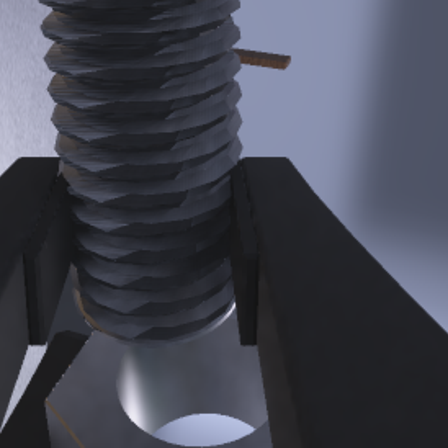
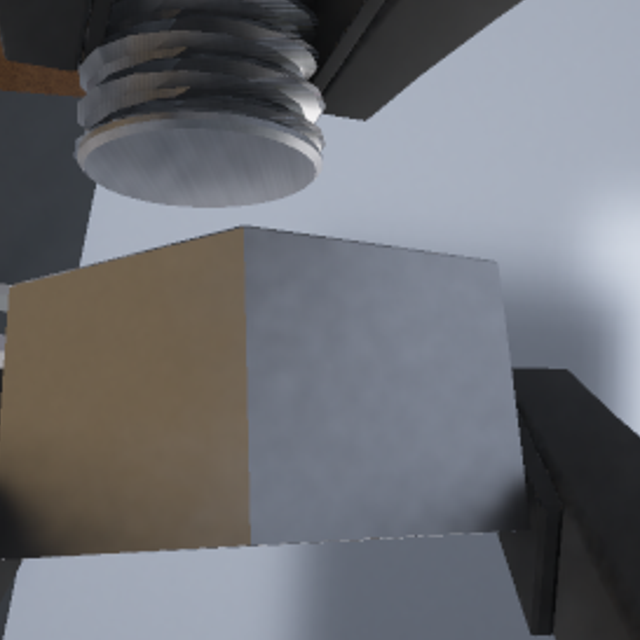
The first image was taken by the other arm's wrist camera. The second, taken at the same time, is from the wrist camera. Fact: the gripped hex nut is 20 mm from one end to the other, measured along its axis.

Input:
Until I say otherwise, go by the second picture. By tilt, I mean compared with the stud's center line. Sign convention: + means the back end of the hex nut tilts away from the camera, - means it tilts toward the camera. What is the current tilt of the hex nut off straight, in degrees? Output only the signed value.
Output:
-4
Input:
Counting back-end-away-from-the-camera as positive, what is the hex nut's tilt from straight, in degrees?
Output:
-4 degrees
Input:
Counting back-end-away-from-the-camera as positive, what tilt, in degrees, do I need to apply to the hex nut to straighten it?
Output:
4 degrees
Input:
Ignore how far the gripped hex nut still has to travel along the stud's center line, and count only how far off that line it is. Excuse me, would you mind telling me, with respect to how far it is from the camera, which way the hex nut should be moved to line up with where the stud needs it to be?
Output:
Farther from the camera
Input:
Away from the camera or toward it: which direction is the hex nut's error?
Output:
Toward the camera.
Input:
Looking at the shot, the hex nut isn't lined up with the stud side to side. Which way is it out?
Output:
Right
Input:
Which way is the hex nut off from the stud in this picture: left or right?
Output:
right
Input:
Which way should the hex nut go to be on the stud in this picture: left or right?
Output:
left
